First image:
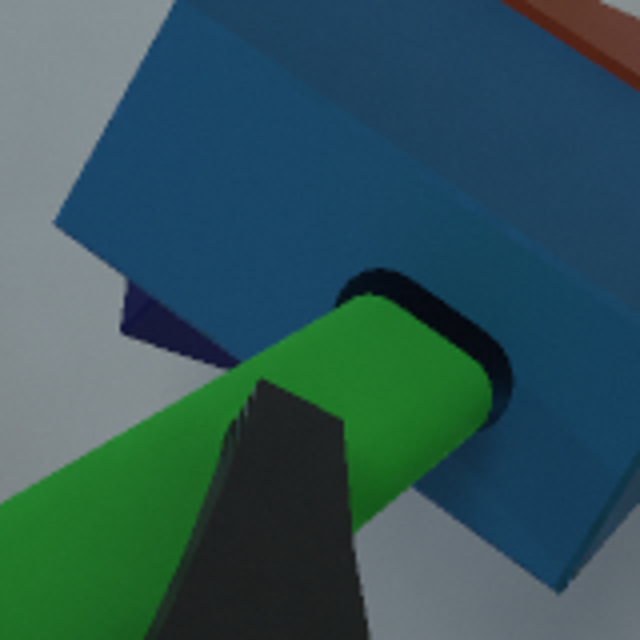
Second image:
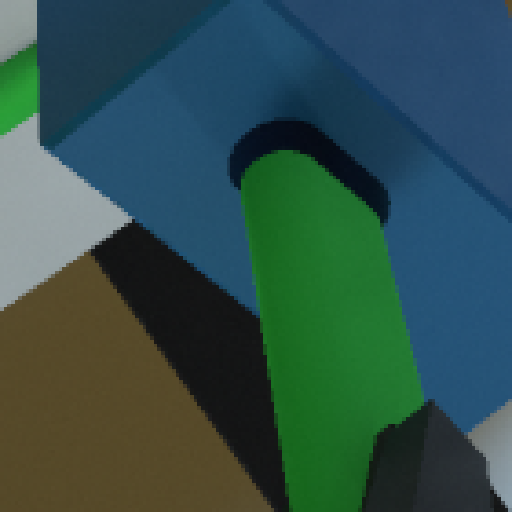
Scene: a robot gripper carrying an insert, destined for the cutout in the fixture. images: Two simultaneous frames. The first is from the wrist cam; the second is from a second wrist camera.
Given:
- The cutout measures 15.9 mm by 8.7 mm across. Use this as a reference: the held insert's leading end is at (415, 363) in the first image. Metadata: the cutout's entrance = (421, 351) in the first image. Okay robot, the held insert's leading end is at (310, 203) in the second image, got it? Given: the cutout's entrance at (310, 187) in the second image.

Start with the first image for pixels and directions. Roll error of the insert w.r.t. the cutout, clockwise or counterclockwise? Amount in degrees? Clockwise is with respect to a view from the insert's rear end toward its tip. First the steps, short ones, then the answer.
Across its tip, its midline runs from (352, 318) to (478, 408)
Matched to the cutout, that would run from (352, 318) to (478, 408)
So it's rolled about 0°
Answer: 0 deg
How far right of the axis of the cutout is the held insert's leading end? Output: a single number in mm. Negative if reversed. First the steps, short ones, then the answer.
Tip at (415, 363), cutout at (421, 351)
Gap along the axis ≈ 2.7 mm
Pushed straight in, it lands at (427, 355)
Its miss has a component of 5.4 px right
Scale that way ≈ 12.19 px/mm
Offset = 5.4 / 12.19 = 0.4 mm
Answer: +0.4
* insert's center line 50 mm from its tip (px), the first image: (111, 575)
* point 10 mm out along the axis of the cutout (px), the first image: (375, 382)
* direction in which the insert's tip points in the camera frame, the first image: [0.31, -0.03, 0.95]
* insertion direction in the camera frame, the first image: [0.32, -0.03, 0.95]
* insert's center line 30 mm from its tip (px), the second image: (362, 456)
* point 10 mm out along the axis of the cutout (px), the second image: (326, 261)
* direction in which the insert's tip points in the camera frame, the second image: [-0.23, -0.47, 0.85]
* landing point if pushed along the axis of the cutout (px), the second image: (306, 183)
